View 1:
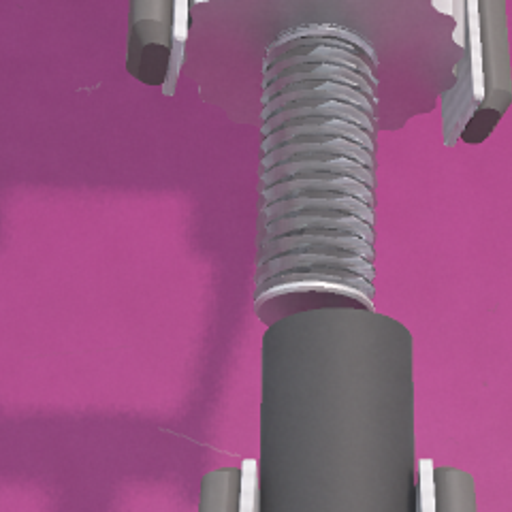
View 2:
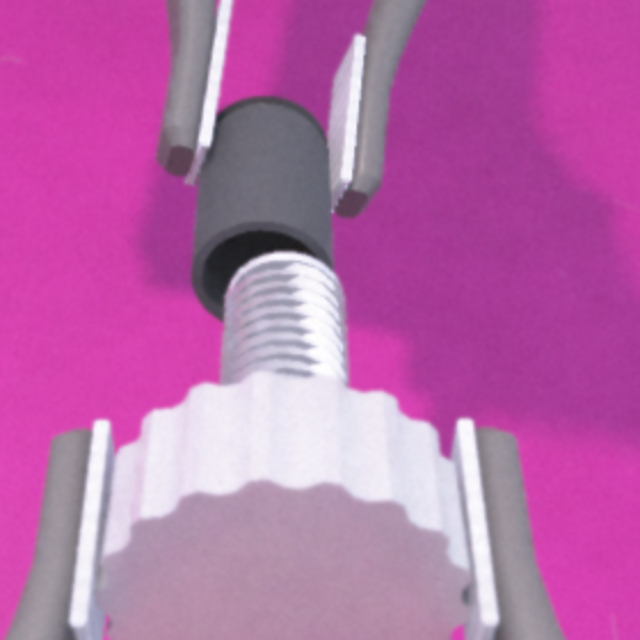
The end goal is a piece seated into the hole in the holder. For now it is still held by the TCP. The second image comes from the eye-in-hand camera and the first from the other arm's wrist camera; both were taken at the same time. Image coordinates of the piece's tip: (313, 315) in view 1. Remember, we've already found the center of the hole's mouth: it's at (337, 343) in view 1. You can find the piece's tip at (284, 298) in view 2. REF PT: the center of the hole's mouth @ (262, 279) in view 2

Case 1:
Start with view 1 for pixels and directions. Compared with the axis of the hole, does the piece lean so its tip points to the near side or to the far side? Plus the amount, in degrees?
far side, 3.2°
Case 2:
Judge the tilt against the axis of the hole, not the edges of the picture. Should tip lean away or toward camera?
toward
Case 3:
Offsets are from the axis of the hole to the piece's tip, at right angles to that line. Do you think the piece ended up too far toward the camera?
Yes
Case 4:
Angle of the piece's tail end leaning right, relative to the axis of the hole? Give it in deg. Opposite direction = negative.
1.1
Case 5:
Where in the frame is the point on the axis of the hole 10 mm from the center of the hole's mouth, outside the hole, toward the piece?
(337, 272)
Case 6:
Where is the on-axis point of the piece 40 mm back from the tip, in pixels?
(321, 39)
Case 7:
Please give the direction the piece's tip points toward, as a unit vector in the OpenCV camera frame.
[-0.02, 0.98, -0.21]
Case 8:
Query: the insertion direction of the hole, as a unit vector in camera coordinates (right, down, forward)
[0.00, 0.96, -0.26]
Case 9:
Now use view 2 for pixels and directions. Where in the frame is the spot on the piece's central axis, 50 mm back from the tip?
(283, 598)
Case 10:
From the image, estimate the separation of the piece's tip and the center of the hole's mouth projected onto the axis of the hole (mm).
4 mm
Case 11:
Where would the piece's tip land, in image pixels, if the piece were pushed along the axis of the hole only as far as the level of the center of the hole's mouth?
(284, 280)
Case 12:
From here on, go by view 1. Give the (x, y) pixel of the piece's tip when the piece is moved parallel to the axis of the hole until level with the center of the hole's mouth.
(313, 340)
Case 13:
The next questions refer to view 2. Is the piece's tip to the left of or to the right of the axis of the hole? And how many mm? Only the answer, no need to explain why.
right, 3 mm
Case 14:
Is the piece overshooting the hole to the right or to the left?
right
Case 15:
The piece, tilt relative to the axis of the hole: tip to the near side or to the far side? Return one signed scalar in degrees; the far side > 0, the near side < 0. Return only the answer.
3.4
